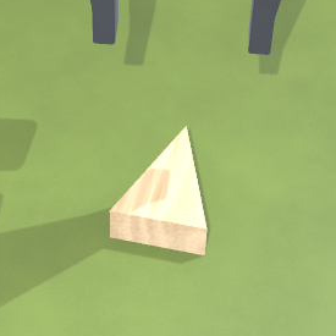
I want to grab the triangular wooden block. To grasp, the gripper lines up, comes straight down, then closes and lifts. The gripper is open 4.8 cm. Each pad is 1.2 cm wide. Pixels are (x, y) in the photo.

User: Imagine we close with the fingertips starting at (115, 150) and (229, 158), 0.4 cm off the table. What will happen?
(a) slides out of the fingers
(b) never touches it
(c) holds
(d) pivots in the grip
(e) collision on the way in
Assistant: c
